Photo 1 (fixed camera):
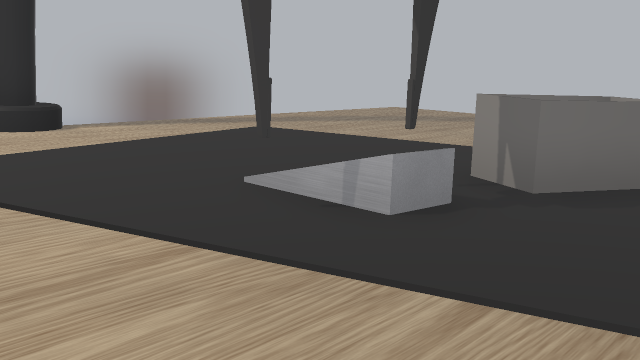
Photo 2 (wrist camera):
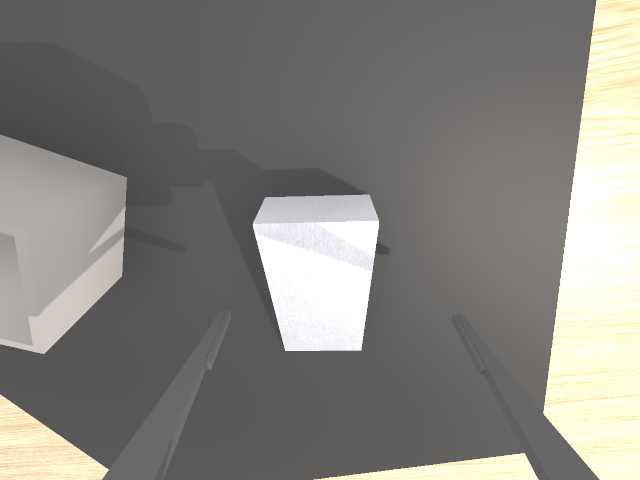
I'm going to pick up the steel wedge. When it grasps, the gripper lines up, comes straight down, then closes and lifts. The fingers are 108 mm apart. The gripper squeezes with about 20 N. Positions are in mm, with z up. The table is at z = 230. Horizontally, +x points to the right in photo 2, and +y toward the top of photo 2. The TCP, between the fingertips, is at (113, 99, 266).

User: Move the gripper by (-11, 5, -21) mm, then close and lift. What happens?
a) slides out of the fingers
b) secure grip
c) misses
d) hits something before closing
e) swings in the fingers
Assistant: b

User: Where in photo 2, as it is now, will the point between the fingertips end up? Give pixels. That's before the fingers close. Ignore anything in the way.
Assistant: (319, 280)

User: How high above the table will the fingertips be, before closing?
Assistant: 15 mm

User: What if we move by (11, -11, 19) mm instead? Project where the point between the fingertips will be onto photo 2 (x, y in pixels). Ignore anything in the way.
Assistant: (366, 364)

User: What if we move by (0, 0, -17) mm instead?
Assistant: (339, 292)

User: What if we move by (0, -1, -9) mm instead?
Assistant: (340, 304)

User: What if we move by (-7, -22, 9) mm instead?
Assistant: (326, 360)
